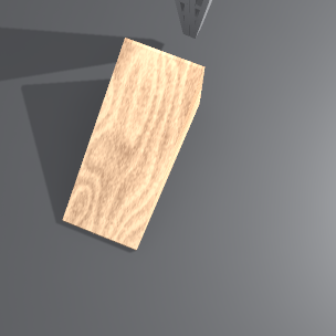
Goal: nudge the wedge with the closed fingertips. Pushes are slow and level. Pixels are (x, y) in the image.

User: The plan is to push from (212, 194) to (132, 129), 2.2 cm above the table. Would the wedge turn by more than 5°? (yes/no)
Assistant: yes
